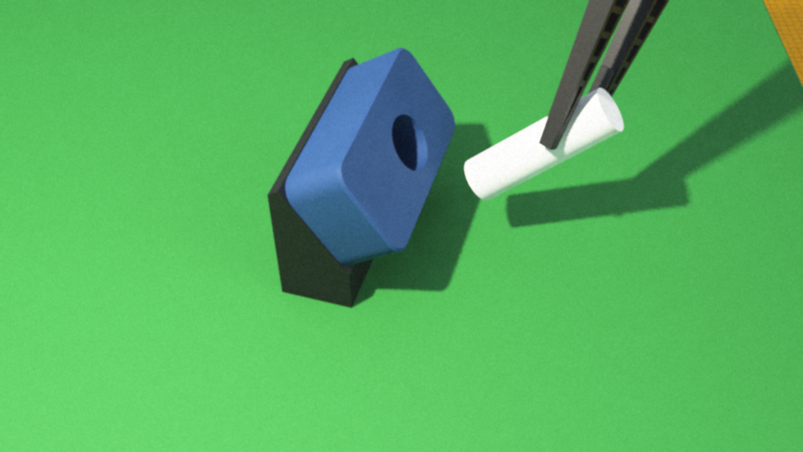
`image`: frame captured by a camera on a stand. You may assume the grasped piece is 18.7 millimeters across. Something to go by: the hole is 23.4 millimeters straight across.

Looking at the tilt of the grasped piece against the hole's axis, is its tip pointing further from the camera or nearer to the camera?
Nearer
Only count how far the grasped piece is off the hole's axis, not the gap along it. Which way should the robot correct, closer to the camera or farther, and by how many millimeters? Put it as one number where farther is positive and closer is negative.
-25 mm
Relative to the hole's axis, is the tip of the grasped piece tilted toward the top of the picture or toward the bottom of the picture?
Down
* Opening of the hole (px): [410, 142]
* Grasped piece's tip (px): [478, 180]
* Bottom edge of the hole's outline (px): [418, 170]
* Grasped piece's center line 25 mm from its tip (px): [528, 153]
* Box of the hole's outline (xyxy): [392, 114, 427, 170]
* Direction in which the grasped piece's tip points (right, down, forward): [-0.76, 0.40, 0.51]
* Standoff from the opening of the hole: 10 mm
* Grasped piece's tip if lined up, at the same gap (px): [431, 135]
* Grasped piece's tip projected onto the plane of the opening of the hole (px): [457, 186]
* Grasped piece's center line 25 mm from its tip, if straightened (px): [530, 164]
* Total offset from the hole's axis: 34 mm
